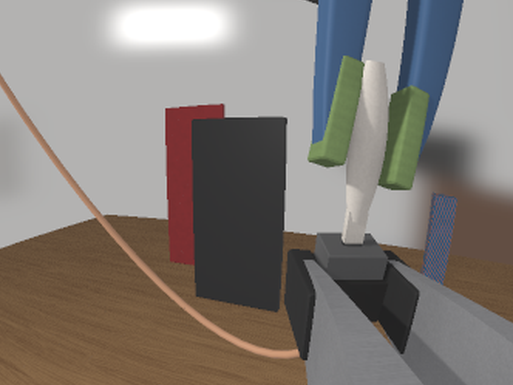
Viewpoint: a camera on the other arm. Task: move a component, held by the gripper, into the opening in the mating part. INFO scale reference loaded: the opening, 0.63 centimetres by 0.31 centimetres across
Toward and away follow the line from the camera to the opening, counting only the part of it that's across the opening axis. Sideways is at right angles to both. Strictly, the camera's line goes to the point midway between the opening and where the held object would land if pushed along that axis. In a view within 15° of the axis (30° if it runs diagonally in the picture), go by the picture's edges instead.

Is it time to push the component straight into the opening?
Yes. It's lined up and straight, so push it straight in.
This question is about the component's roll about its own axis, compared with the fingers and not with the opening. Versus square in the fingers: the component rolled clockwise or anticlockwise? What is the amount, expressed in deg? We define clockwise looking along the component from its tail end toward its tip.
Can't tell exactly from this view: somewhere between 26.0° clockwise and 10.0° anticlockwise. I'd look again from closer, or from another side.
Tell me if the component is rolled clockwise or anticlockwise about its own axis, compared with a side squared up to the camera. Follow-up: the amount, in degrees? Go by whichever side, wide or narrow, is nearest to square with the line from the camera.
Unclear from this view: probably between 2.0° clockwise and 35.0° anticlockwise. I'd look again from closer, or from another side.
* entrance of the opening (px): (351, 243)
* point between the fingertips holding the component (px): (359, 175)
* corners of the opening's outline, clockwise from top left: (340, 241), (359, 241), (363, 246), (343, 245)
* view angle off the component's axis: 64.6°
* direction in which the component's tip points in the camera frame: [0.00, 0.84, 0.54]
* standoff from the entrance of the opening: 1 mm
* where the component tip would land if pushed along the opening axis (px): (351, 243)
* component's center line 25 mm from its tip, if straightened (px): (364, 161)
